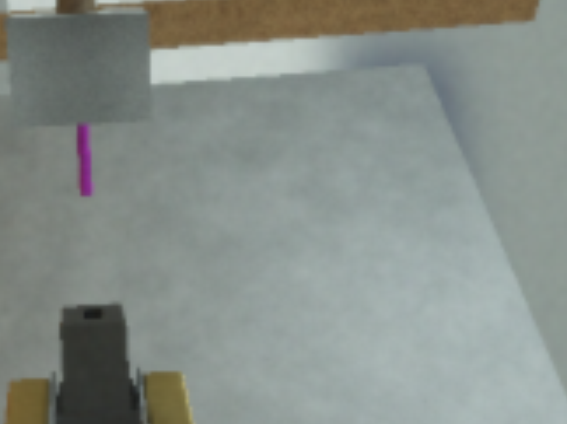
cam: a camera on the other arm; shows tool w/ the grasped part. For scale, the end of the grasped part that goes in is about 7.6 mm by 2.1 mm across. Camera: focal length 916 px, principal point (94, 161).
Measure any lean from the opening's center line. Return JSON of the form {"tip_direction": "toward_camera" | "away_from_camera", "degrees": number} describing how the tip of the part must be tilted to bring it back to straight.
{"tip_direction": "toward_camera", "degrees": 9}
